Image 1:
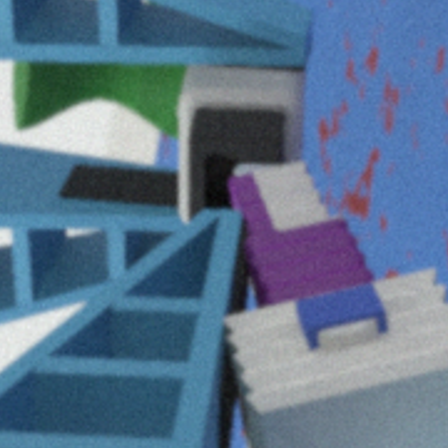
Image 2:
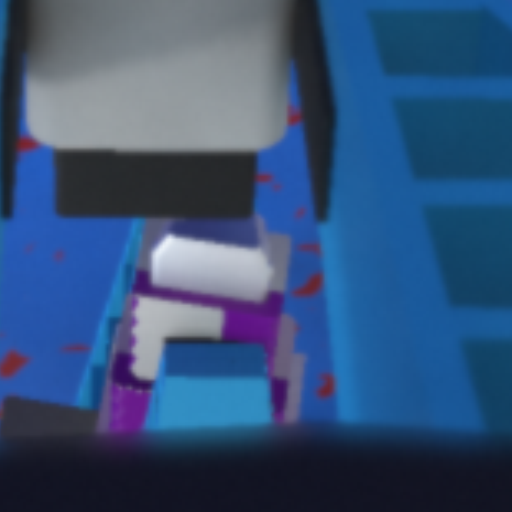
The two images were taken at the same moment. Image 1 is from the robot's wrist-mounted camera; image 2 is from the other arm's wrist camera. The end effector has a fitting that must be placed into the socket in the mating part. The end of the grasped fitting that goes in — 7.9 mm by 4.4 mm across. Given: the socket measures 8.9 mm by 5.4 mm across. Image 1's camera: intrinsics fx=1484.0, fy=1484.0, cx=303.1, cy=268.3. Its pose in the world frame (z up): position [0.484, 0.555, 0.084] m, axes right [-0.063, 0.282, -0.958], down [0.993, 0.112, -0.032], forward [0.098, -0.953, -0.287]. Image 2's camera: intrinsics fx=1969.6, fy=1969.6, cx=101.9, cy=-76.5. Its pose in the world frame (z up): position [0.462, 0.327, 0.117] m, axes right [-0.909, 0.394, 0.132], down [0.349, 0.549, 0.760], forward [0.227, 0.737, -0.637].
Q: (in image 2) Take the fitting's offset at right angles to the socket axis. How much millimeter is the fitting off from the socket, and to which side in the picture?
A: 4 mm to the right

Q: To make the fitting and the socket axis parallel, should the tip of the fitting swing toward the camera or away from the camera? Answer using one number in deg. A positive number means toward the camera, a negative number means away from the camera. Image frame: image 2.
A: -14

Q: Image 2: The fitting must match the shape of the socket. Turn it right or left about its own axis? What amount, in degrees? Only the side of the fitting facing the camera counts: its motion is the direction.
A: Right, 10°

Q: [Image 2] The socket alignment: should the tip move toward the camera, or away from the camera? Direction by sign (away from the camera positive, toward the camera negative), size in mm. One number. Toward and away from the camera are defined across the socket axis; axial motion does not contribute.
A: -3

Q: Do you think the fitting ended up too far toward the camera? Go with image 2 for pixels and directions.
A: No

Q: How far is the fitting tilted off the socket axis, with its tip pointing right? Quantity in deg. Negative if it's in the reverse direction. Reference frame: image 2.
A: 1
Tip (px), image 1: (263, 191)
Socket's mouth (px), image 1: (234, 198)
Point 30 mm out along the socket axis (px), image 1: (206, 392)
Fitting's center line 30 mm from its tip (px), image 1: (348, 396)
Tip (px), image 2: (216, 221)
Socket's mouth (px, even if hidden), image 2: (153, 175)
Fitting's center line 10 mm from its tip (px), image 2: (209, 301)
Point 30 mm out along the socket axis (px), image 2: (143, 496)
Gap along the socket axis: 7 mm
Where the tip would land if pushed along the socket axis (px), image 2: (220, 145)
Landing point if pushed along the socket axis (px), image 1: (267, 157)
